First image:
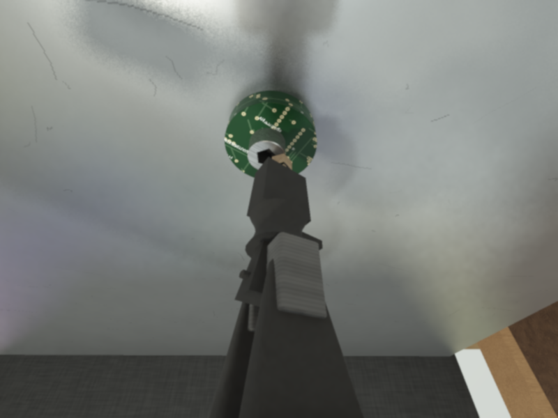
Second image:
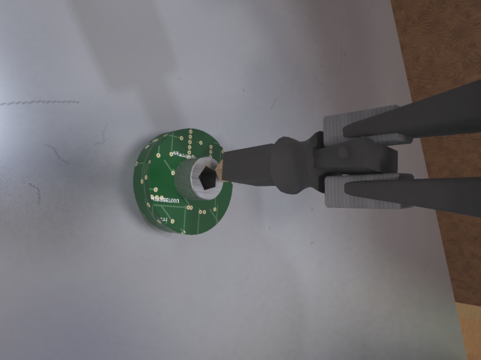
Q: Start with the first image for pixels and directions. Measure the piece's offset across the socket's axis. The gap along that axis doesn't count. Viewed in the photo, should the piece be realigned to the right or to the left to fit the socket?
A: Left
